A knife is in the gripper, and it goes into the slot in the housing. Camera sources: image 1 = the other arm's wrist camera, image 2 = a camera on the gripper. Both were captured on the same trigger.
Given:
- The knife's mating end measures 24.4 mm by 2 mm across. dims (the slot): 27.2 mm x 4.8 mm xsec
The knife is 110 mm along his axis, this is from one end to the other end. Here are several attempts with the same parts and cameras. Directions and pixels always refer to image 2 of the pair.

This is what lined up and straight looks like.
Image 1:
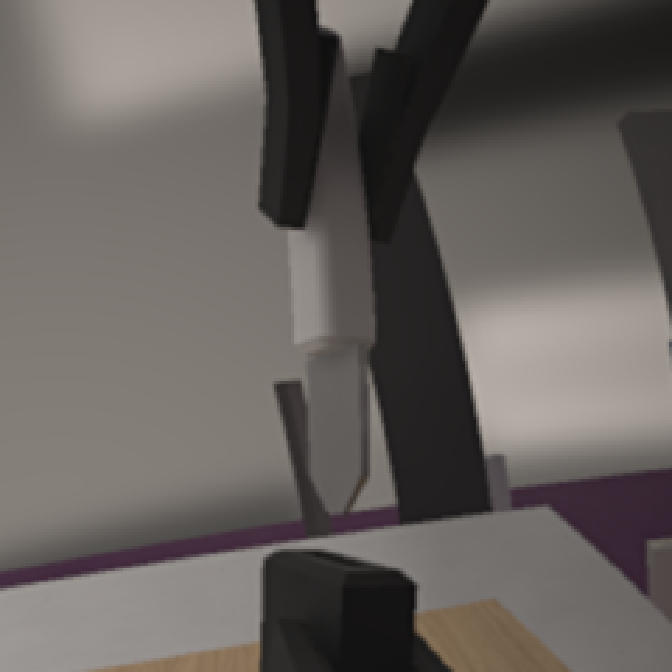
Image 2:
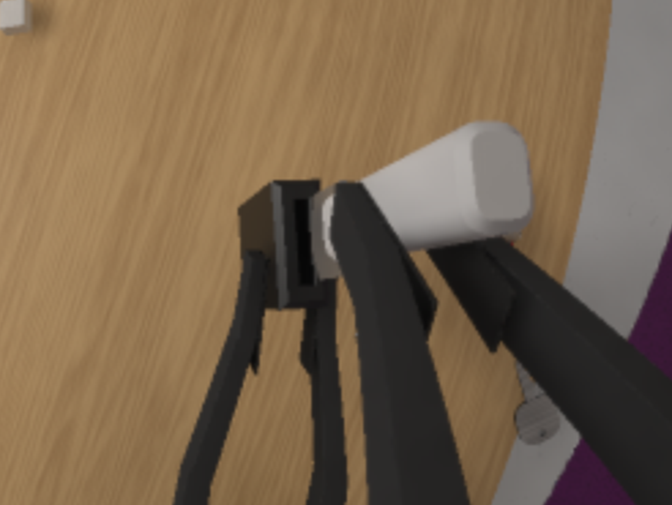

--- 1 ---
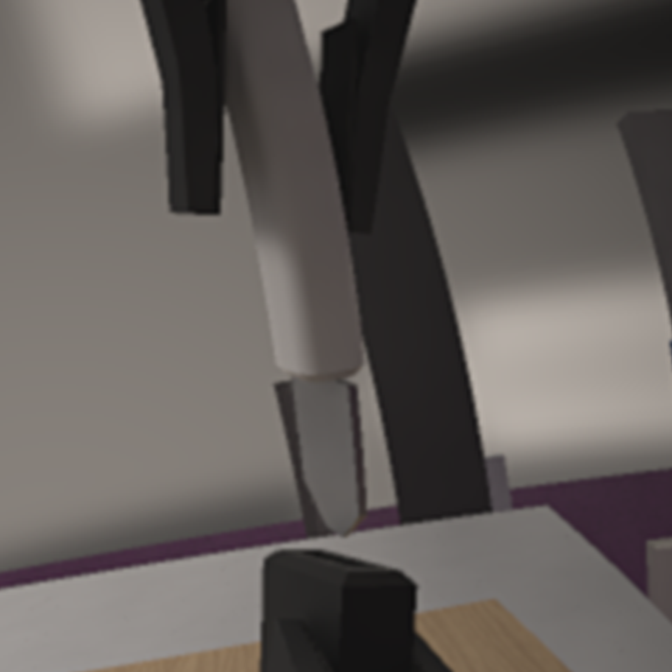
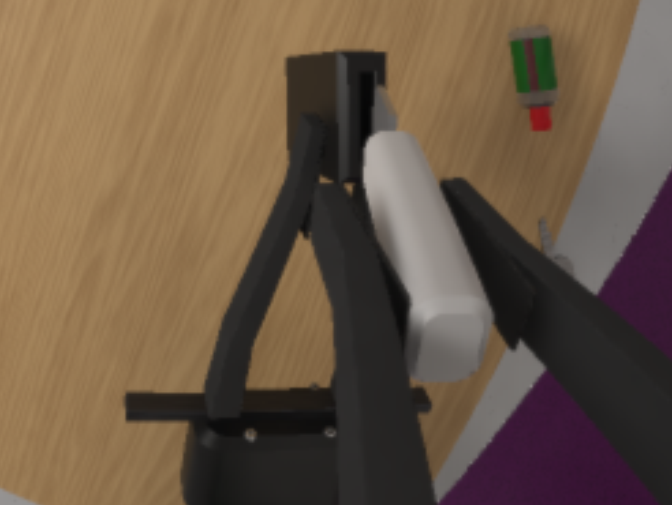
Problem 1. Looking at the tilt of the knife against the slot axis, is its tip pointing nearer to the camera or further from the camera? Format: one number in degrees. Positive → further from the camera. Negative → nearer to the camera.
11
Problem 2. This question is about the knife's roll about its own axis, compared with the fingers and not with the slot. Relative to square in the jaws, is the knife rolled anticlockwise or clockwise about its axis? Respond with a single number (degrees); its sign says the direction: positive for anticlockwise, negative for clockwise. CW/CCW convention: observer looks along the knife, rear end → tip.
3
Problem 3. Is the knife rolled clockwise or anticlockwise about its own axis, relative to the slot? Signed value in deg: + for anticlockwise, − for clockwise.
1
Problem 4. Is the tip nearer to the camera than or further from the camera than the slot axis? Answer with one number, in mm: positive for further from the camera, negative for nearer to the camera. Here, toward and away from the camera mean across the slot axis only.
0
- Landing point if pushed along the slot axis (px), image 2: [368, 116]
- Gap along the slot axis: 6 mm
